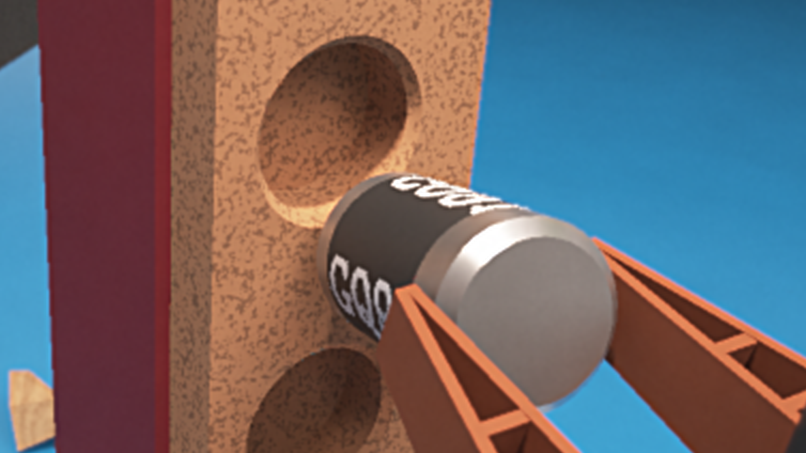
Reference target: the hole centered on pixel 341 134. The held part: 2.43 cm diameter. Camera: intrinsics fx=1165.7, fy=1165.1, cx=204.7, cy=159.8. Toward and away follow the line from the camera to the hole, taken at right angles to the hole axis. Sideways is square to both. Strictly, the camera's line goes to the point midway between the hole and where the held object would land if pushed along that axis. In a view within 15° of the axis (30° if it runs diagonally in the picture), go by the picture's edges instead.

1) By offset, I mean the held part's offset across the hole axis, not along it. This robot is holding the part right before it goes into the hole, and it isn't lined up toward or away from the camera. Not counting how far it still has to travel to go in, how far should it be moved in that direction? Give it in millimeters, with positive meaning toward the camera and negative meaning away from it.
+15.2 mm

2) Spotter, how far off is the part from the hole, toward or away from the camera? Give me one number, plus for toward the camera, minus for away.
-15.2 mm

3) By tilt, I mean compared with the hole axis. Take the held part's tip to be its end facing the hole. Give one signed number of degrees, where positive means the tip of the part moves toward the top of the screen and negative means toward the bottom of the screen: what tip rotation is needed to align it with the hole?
4

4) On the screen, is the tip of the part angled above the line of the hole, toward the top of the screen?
No

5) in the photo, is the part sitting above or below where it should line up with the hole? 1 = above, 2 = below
2

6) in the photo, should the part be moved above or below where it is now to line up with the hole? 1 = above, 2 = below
1

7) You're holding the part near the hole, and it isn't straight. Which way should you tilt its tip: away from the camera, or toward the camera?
toward

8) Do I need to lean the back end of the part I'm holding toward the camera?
No.

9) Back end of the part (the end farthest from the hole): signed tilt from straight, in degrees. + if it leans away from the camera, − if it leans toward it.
-20°
